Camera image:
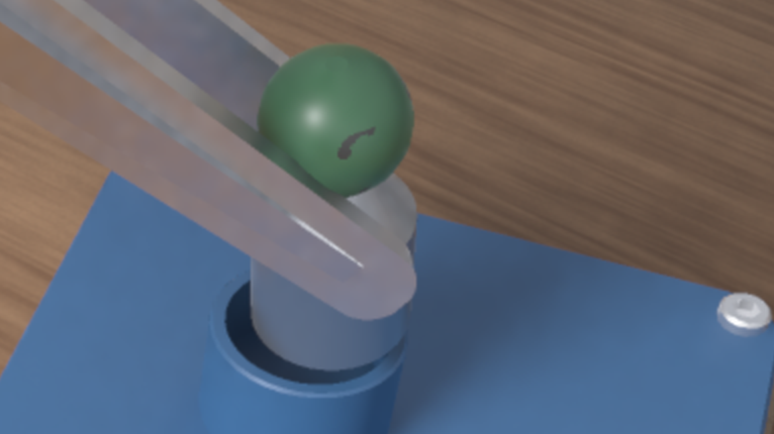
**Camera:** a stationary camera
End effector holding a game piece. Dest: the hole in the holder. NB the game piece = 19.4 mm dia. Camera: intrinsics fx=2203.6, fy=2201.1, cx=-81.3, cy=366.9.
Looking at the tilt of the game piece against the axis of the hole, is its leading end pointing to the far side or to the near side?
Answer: far side

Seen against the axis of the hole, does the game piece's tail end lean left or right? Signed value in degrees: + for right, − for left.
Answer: -6

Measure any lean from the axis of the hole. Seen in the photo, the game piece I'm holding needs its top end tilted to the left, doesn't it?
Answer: No

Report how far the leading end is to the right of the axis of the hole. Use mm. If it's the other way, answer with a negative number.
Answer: 2.3

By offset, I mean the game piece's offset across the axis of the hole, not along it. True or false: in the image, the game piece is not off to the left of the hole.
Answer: True

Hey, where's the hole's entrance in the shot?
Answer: [308, 324]

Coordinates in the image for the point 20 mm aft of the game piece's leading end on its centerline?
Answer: [333, 200]

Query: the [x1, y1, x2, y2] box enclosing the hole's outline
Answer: [225, 268, 393, 384]

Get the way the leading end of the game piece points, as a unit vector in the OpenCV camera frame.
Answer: [0.12, 0.64, 0.76]

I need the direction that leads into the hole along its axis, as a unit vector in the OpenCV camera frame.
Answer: [0.00, 0.70, 0.71]

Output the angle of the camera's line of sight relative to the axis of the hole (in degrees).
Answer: 47

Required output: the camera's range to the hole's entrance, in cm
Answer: 28.1 cm

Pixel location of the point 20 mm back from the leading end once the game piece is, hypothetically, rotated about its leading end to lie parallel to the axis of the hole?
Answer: [352, 189]

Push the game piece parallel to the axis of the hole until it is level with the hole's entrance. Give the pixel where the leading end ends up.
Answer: [326, 330]
